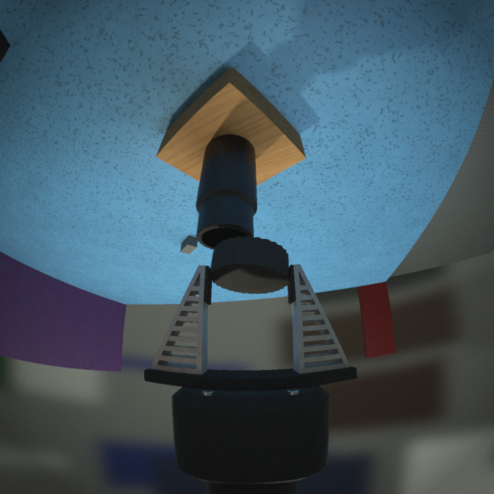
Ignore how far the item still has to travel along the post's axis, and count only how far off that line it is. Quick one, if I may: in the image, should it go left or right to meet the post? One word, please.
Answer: left
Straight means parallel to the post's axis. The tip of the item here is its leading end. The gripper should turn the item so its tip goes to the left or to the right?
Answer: So the tip goes to the left.
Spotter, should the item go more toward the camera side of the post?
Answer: No
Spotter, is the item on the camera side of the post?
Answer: Yes
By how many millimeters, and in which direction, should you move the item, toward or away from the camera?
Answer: 7.3 mm away from the camera
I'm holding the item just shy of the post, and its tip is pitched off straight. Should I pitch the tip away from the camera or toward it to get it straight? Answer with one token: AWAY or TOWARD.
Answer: TOWARD
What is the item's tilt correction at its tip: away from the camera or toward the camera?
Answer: The tip needs 5° toward the camera.
